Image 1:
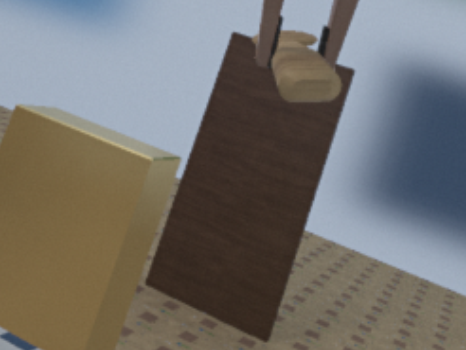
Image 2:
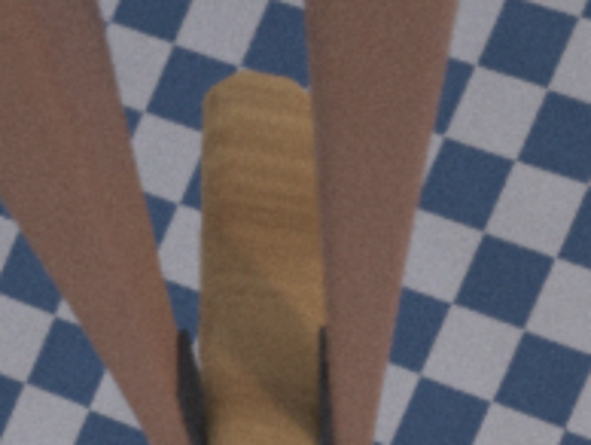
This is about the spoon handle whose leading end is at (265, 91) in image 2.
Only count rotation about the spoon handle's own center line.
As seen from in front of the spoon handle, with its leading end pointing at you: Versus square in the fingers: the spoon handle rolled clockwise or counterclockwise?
Counterclockwise
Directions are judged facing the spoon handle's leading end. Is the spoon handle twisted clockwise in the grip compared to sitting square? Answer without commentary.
No
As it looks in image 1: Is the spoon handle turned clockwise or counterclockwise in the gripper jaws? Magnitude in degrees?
14° counterclockwise
